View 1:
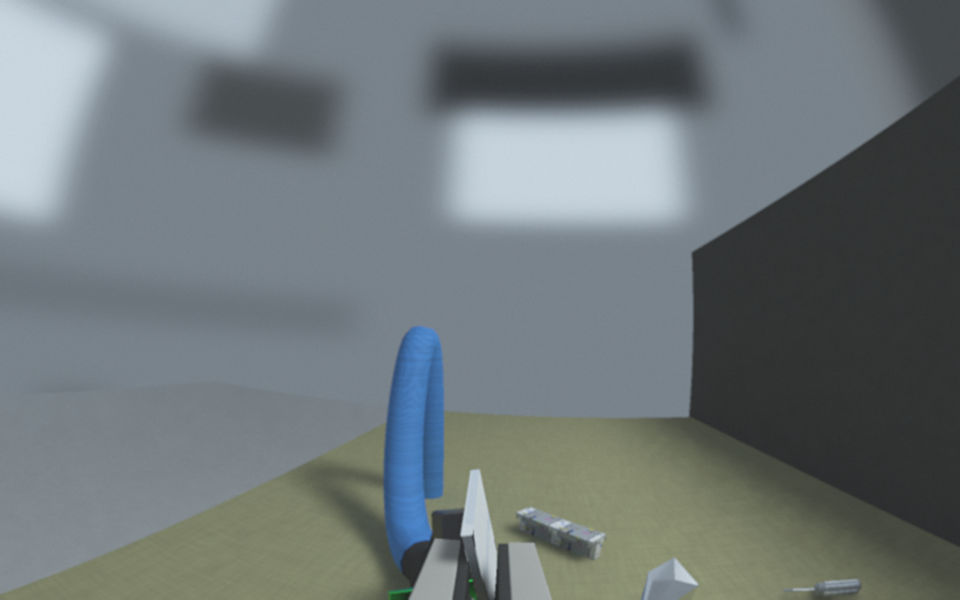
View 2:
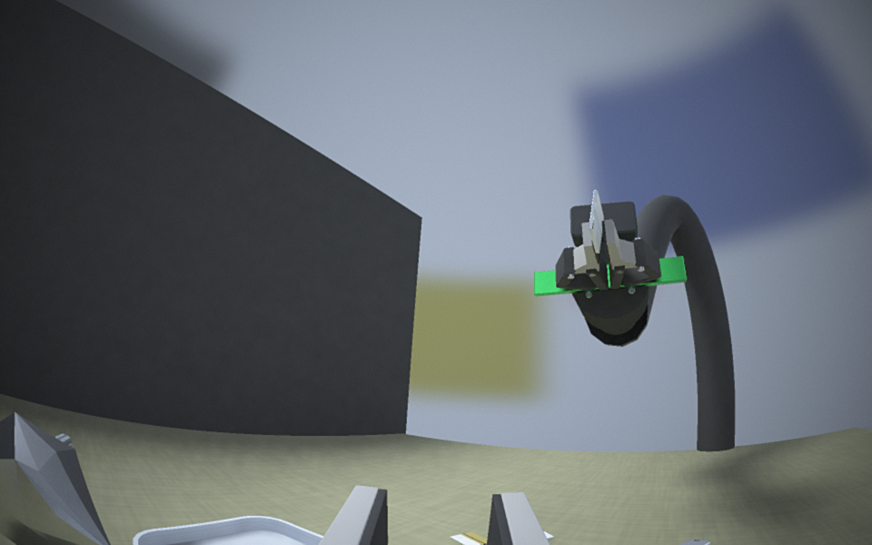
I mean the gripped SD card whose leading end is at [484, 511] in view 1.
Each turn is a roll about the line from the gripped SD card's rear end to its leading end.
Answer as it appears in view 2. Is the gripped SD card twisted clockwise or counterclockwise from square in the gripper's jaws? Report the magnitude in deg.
13° clockwise

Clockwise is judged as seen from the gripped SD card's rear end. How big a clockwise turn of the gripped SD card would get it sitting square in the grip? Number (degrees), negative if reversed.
+13
